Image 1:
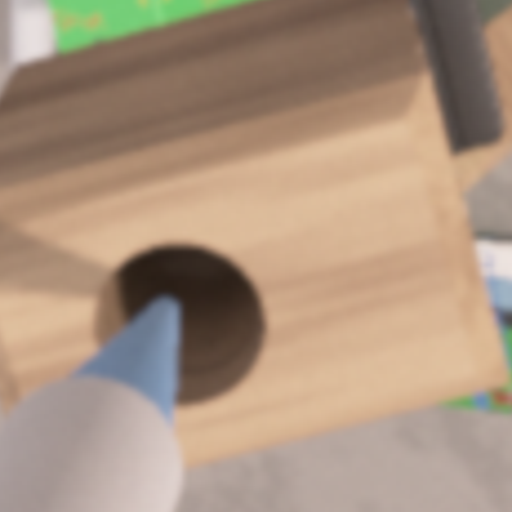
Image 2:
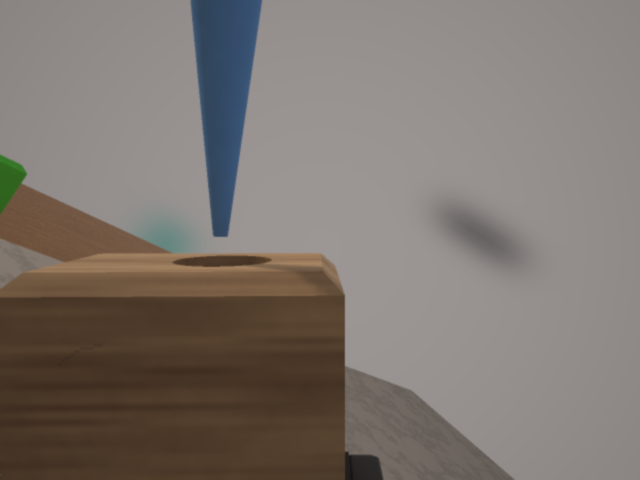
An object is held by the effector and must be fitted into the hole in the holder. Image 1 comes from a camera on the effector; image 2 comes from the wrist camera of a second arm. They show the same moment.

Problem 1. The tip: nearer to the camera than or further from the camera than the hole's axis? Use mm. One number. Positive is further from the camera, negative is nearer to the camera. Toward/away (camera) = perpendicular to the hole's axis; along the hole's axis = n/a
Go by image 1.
-1.8
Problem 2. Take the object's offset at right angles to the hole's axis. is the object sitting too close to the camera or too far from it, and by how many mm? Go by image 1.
too close to the camera, 1.8 mm
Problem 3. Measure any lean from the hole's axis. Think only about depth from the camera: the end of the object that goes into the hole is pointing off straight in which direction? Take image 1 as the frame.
Away from the camera
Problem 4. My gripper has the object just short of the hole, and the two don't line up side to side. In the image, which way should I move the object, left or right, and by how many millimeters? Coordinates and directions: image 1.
Right, 1.0 mm
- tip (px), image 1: (165, 311)
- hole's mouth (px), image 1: (179, 325)
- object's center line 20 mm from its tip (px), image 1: (118, 406)
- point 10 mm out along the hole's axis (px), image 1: (171, 377)
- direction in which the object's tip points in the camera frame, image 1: [0.10, -0.22, 0.97]
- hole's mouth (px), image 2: (223, 260)
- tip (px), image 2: (220, 236)
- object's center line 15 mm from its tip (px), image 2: (223, 99)
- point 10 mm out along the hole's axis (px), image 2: (221, 175)
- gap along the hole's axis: 3.0 mm
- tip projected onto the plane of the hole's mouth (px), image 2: (220, 262)
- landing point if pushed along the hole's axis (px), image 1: (168, 296)
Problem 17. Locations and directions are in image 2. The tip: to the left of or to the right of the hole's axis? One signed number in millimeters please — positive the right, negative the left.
-0.2
